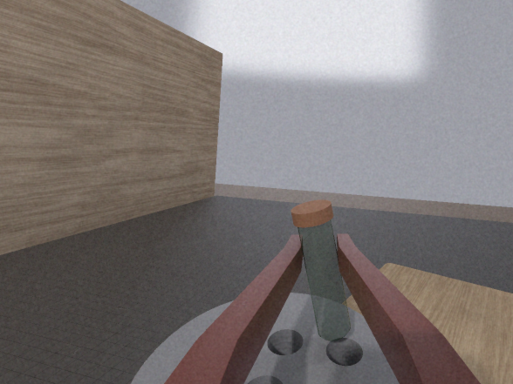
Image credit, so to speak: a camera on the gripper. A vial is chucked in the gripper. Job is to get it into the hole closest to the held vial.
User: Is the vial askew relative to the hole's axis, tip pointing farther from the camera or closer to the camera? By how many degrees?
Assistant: Farther, 1 degree

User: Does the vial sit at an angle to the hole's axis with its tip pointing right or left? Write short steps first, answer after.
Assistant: Tip at (334, 329)
50 mm back along its center line: (315, 229)
If it were straight, that would be at (337, 227)
The difference has a component of 21.8 px left
At about 2.06 px/mm, that's 21.8 / 2.06 = 10.6 mm
Its tail end leans asin(10.6 / 50) = 12° that way, so its tip points right
=> Right

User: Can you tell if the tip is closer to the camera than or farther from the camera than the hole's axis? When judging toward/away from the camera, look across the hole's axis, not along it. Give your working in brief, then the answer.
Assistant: Tip at (334, 329), hole at (344, 351)
Gap along the axis ≈ 6.6 mm
Pushed straight in, it lands at (334, 342)
Its miss has a component of 7.5 px farther from the camera
Scale that way ≈ 1.55 px/mm
Offset = 7.5 / 1.55 = 4.8 mm
=> Farther

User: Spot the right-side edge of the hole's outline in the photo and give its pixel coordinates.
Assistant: (362, 352)

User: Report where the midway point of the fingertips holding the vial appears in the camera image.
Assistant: (319, 245)

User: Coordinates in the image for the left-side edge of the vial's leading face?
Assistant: (319, 331)
